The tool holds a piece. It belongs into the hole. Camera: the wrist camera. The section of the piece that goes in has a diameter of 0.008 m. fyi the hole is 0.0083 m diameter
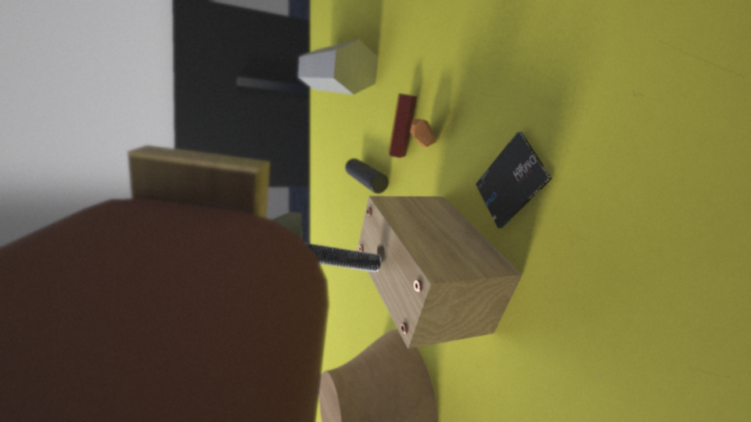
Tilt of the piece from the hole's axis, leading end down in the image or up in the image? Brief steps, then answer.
Leading end at (377, 263)
20 mm back along its center line: (335, 256)
If it were straight, that would be at (334, 266)
The difference has a component of 9.3 px up in the image
At about 2.4 px/mm, that's 9.3 / 2.4 = 3.9 mm
Its back end leans asin(3.9 / 20) = 11° that way, so its leading end points down in the image
So: down
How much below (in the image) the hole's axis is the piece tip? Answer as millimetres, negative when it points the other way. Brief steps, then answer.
Leading end at (377, 263), hole at (380, 252)
Gap along the axis ≈ 1.9 mm
Pushed straight in, it lands at (381, 262)
Its miss has a component of 10.3 px down in the image
Scale that way ≈ 2.27 px/mm
Offset = 10.3 / 2.27 = 4.5 mm
So: 4.5
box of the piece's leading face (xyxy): [373, 254, 382, 271]
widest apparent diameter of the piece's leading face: 17 px
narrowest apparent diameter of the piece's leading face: 8 px
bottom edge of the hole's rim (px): (381, 261)
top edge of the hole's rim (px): (380, 243)
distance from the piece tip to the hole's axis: 4.6 mm
